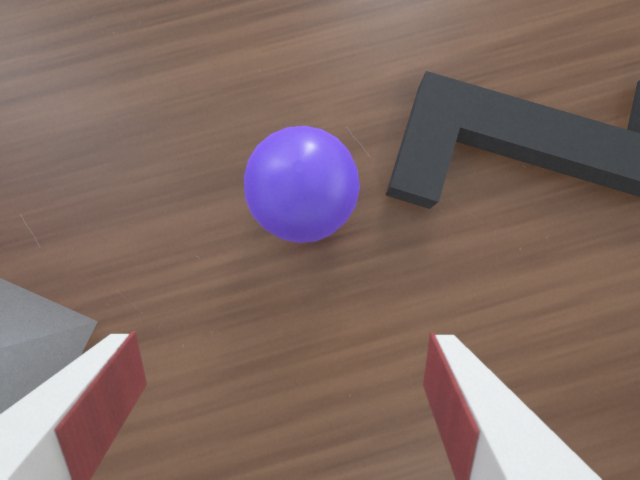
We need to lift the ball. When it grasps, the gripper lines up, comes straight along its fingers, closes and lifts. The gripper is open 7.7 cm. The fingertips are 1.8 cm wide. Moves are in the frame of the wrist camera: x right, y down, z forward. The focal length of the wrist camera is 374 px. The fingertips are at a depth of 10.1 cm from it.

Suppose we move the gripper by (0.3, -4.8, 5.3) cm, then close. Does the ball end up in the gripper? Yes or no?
Yes

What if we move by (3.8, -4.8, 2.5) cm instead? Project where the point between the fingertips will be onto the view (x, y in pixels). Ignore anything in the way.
(403, 194)

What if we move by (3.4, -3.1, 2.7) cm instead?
(389, 243)
